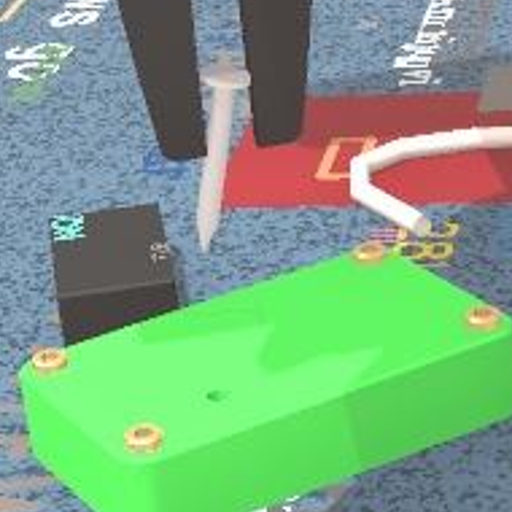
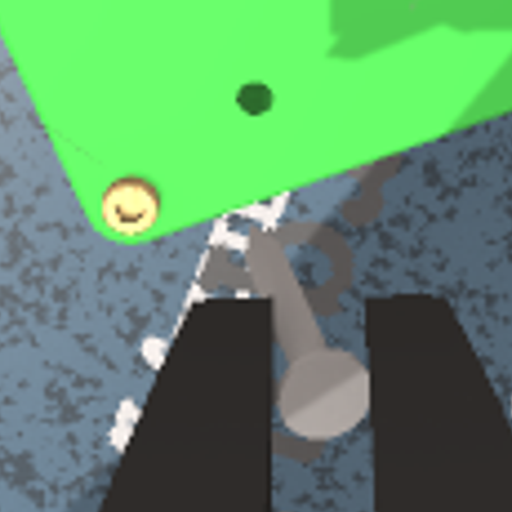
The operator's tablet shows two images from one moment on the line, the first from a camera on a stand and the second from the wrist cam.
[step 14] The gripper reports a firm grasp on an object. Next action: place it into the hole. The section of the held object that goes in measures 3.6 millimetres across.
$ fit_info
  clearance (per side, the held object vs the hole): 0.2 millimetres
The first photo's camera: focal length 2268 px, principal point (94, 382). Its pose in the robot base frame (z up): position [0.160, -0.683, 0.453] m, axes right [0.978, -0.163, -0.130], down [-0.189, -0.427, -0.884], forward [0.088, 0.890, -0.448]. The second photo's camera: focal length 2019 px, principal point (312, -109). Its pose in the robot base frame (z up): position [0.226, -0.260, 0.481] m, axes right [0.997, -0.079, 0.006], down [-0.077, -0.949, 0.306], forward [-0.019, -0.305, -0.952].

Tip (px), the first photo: (203, 251)
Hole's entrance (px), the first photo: (218, 395)
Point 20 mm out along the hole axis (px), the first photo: (205, 288)
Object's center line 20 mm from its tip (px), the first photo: (218, 135)
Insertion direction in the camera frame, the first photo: [0.13, 0.88, 0.45]
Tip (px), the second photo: (252, 227)
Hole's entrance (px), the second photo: (255, 98)
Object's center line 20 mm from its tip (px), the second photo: (298, 333)
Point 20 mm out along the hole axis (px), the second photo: (250, 179)
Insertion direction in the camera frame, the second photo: [-0.01, -0.31, 0.95]
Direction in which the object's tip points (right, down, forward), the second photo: [-0.23, -0.31, 0.92]
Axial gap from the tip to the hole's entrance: 27 mm
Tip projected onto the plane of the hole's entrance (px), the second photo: (257, 111)
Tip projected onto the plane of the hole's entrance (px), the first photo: (221, 399)
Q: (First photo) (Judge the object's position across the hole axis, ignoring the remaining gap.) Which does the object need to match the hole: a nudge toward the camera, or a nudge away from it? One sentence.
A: It needs a nudge away from the camera.
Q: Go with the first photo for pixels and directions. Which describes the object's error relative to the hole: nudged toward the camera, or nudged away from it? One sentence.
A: It's nudged toward the camera.
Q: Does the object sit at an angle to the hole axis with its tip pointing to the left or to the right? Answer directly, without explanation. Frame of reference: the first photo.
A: Left
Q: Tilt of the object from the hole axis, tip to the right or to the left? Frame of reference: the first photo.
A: Left
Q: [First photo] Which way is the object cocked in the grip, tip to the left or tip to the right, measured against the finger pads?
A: Left
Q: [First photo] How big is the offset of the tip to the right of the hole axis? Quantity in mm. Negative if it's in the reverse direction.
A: 0
